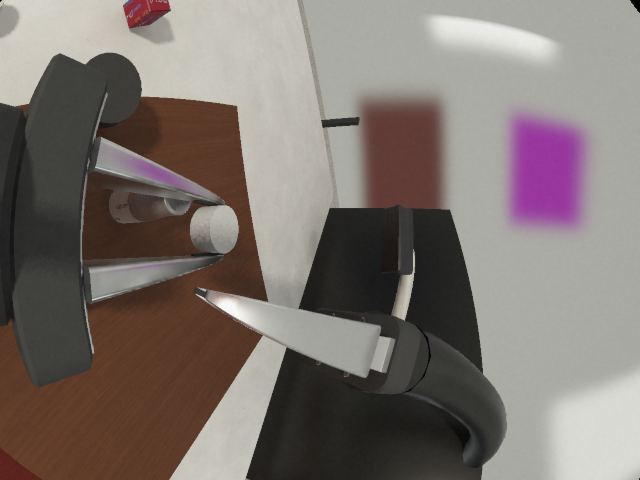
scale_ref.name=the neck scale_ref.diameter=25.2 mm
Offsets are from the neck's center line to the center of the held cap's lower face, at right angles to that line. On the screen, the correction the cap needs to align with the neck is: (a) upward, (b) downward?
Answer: (a) upward
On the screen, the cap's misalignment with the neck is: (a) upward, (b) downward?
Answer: (b) downward
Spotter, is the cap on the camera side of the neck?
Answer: No
